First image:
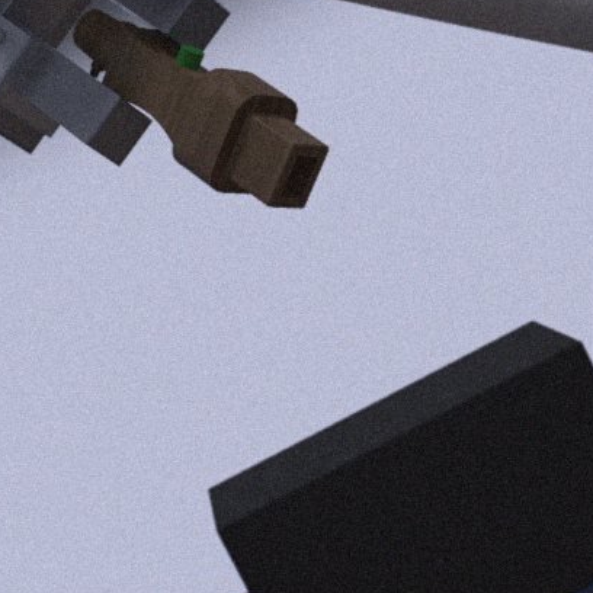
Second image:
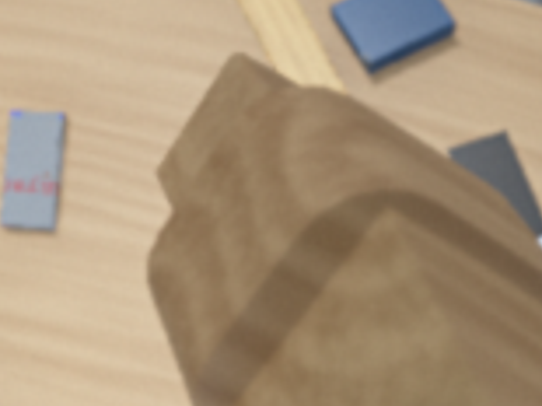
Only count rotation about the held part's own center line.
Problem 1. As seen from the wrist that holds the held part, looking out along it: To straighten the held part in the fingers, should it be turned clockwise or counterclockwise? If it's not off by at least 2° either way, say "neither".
counterclockwise
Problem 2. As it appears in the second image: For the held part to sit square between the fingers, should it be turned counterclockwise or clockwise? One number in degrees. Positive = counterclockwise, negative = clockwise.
+21
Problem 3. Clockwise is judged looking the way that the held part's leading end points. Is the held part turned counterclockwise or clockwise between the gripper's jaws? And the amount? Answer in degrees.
clockwise, 21°
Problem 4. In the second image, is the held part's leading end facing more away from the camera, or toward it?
away
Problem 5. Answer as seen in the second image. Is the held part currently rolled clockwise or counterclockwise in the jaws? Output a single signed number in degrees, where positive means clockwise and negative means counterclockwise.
+21
